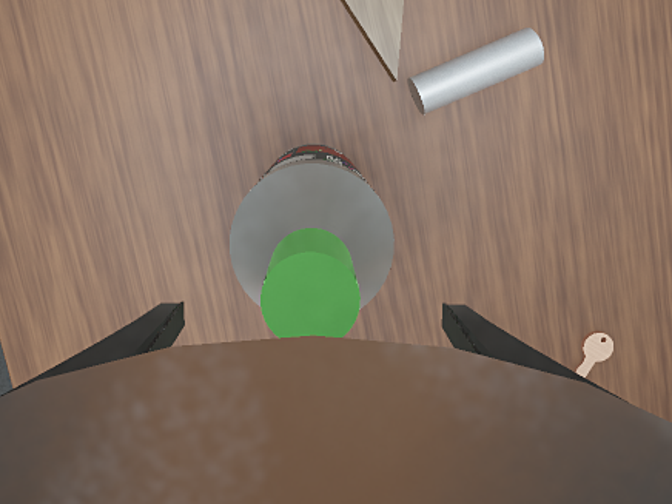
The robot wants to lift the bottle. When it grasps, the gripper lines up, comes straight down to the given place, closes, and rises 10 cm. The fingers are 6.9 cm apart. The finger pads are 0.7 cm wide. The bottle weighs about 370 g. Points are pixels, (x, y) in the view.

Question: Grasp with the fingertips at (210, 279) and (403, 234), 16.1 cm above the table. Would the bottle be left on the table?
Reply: No
